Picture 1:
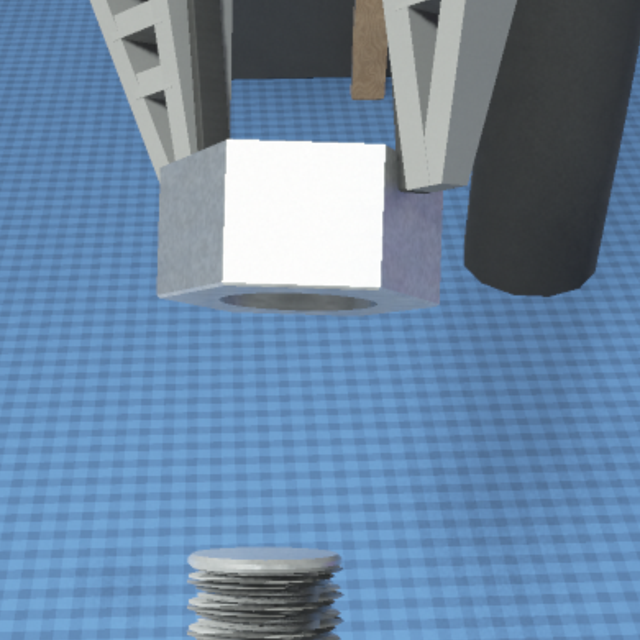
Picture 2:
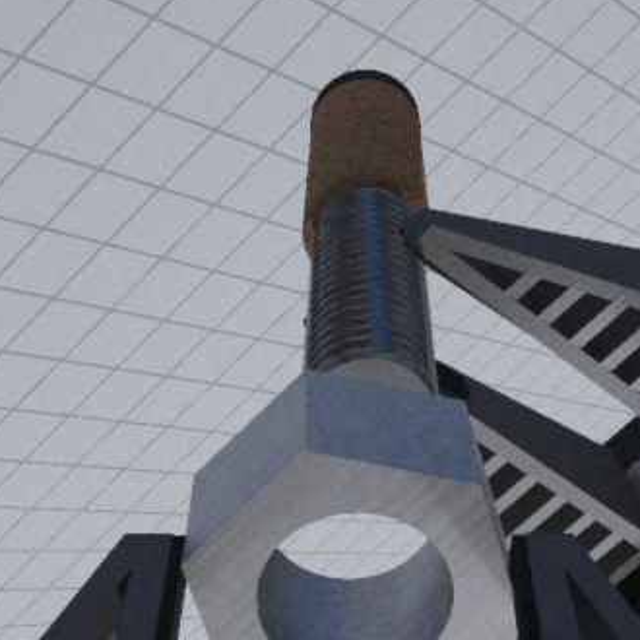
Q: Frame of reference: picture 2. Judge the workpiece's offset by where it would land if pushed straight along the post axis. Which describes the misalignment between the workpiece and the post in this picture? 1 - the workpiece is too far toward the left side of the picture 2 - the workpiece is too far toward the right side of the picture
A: 1

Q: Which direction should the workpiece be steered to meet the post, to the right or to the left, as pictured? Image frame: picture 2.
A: It should be steered to the right.

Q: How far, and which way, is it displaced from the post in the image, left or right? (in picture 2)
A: 2.0 mm left

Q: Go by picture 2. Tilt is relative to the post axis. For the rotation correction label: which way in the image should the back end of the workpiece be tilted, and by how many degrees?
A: Left, 2°

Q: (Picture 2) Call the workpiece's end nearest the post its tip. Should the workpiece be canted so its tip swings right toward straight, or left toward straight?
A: Right

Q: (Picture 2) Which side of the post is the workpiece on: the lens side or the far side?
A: the lens side

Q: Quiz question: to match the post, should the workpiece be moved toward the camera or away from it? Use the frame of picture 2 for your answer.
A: Away from it
